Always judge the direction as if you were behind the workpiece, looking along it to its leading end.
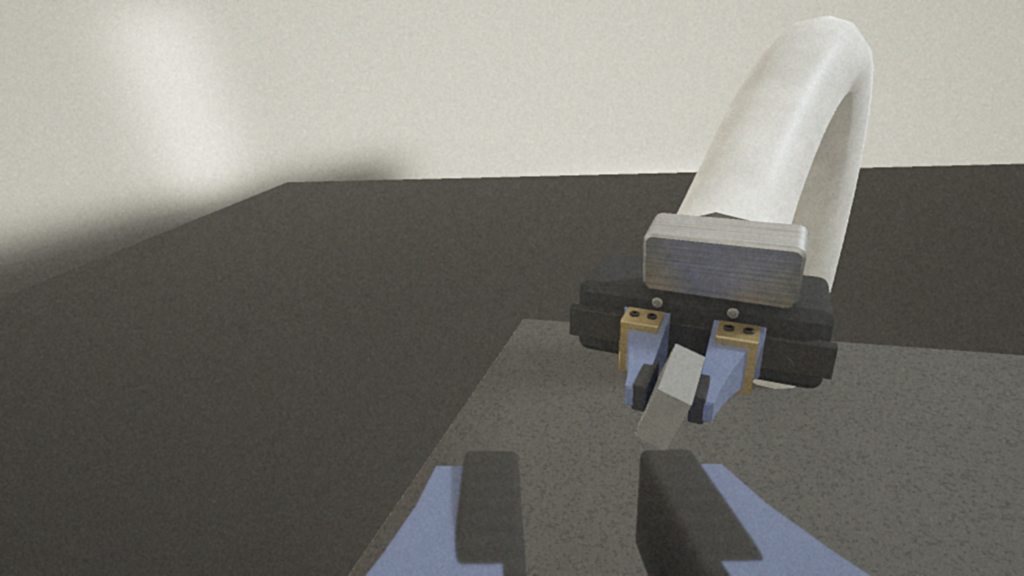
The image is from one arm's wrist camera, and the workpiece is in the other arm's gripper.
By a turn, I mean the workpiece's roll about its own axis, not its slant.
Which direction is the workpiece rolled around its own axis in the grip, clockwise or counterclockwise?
counterclockwise

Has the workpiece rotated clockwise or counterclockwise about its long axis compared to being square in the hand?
counterclockwise
